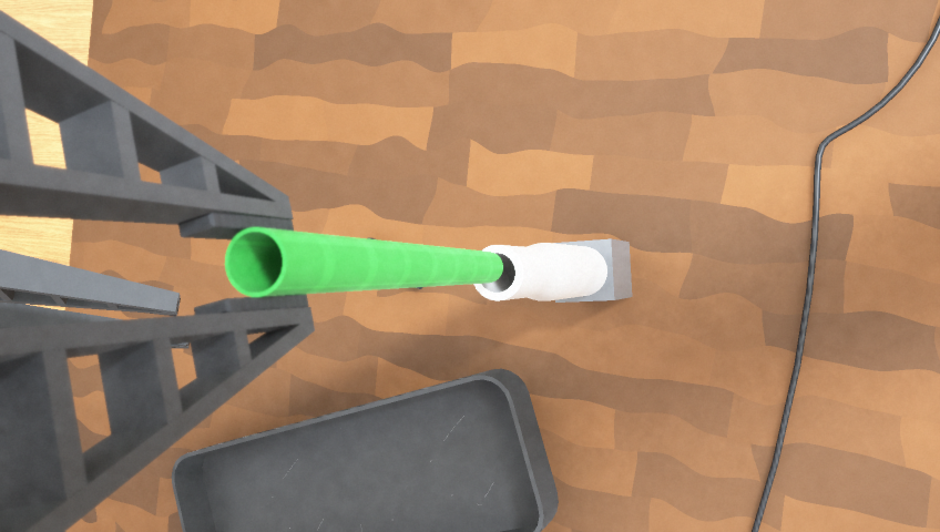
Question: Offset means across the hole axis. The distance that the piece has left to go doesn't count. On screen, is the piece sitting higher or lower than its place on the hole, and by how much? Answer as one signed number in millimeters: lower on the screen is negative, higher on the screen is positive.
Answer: +1.9 mm

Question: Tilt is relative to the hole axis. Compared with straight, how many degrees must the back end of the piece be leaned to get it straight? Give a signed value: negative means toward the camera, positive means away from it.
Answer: +7°

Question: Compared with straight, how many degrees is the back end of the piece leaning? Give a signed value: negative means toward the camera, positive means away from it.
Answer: -7°
